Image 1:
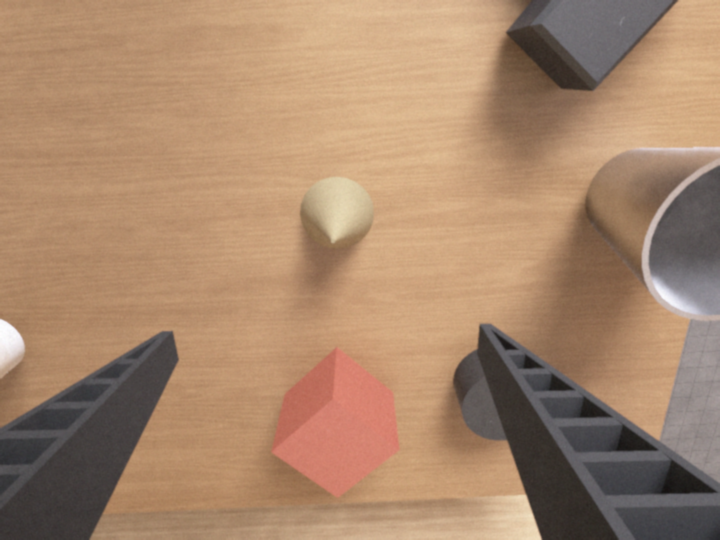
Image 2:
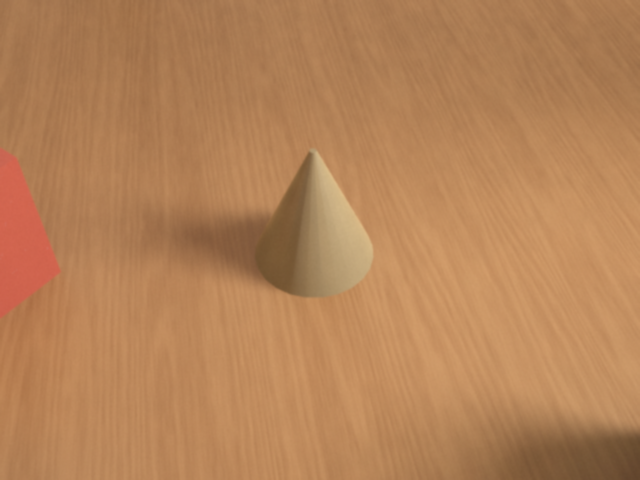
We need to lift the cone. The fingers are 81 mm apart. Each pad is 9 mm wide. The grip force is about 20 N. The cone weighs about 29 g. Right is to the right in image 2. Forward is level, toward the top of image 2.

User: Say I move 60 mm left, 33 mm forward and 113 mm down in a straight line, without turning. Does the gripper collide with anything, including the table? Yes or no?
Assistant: No
